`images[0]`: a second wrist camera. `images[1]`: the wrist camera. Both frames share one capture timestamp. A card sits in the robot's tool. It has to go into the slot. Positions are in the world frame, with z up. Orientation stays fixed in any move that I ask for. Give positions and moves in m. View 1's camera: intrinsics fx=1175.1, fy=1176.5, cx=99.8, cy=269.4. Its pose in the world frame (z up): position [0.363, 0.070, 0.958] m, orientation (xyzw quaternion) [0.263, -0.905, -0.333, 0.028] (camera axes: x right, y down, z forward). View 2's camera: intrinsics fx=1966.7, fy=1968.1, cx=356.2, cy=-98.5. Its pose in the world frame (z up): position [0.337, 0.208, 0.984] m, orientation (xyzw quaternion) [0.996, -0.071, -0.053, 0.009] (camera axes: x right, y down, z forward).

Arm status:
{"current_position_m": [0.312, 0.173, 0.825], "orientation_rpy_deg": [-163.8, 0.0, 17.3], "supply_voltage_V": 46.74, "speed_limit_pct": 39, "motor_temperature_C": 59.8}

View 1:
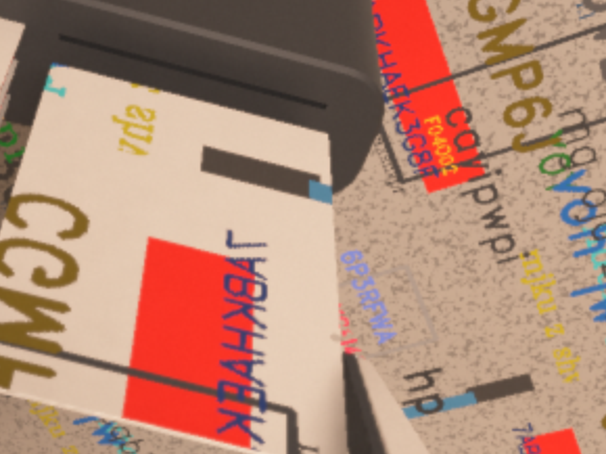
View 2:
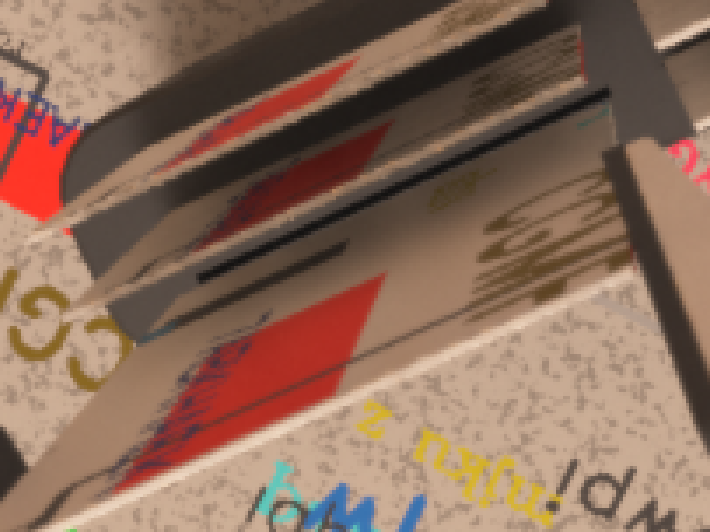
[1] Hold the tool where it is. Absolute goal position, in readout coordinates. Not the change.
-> [0.312, 0.173, 0.825]

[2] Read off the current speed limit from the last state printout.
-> 39%
